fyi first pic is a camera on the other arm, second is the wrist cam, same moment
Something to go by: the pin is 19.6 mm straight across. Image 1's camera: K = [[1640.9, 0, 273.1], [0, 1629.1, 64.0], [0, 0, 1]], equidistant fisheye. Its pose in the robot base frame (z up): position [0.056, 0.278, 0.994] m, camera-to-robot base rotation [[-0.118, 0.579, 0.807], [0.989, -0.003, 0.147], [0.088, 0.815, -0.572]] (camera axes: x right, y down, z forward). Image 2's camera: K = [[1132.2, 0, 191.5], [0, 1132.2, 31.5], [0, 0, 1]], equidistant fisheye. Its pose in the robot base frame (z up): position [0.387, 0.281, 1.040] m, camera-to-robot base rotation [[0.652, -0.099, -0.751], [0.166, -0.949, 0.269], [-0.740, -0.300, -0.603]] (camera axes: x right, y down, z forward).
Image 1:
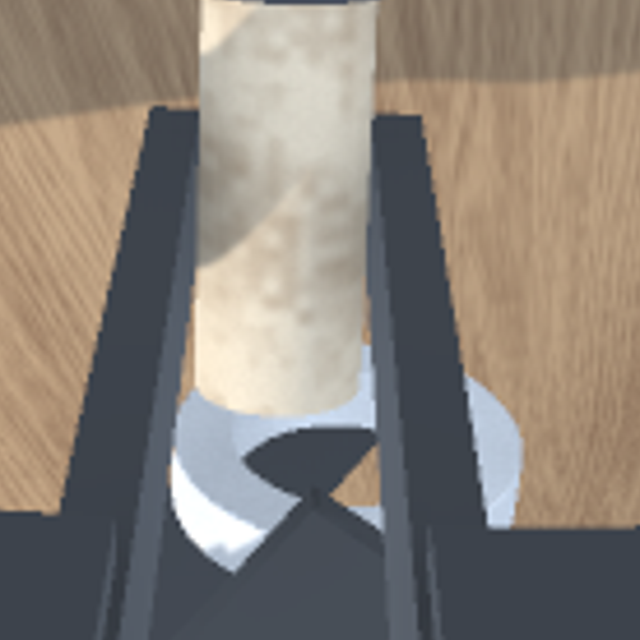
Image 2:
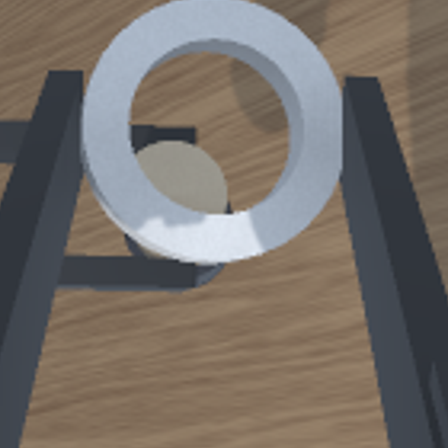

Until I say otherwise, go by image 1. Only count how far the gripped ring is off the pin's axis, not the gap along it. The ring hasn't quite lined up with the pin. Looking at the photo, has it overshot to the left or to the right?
It has overshot to the right.
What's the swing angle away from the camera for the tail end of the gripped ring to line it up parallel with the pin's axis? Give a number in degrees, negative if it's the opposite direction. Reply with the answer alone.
-11
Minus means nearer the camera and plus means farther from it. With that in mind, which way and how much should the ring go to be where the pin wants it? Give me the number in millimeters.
-6.5 mm
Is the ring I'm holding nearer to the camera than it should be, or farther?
It's farther than it should be.
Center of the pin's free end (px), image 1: (277, 382)
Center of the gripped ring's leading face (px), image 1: (348, 435)
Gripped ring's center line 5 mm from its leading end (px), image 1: (345, 466)
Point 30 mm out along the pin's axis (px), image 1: (270, 596)
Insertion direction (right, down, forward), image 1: [0.03, -0.98, -0.21]
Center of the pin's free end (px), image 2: (171, 195)
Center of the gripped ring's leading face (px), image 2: (207, 134)
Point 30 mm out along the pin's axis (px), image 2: (165, 168)
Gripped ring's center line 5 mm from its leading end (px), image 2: (213, 129)
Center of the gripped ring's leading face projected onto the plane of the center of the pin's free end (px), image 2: (207, 144)
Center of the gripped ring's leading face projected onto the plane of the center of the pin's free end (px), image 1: (351, 364)
